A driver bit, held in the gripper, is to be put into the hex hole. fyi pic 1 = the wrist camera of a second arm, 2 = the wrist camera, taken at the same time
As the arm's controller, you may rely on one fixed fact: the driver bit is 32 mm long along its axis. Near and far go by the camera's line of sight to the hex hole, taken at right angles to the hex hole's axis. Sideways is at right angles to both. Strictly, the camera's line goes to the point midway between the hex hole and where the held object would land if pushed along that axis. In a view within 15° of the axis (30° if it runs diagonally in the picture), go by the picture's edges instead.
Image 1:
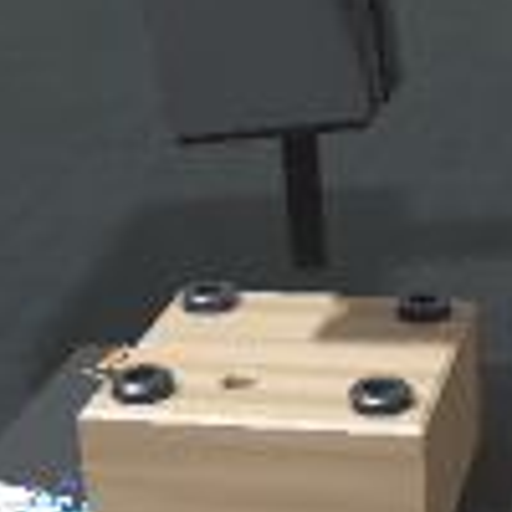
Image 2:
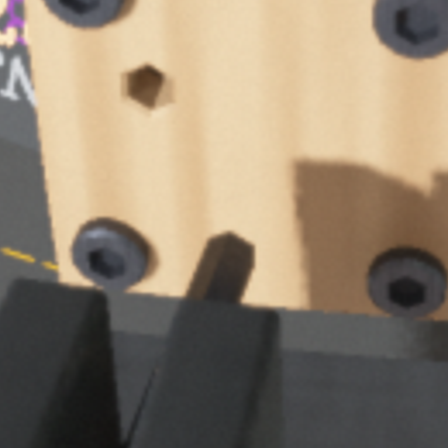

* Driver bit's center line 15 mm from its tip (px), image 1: (299, 143)
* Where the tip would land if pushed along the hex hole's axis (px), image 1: (314, 352)
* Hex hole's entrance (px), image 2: (149, 91)
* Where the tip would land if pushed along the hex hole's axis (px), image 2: (253, 167)
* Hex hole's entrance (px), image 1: (239, 379)
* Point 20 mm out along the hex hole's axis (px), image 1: (226, 207)

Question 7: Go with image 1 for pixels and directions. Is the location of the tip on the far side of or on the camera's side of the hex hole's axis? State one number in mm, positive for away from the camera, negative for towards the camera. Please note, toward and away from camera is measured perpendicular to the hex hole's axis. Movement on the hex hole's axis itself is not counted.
6.1

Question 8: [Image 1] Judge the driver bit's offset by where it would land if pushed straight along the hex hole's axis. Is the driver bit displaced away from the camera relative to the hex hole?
Yes
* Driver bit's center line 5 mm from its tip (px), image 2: (215, 292)
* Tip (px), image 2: (232, 249)
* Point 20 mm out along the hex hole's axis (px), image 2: (86, 255)
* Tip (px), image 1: (309, 269)

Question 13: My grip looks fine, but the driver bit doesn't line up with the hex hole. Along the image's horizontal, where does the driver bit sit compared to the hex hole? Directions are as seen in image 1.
To the right of it.

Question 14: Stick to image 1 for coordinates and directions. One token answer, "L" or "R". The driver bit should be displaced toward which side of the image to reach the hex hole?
L
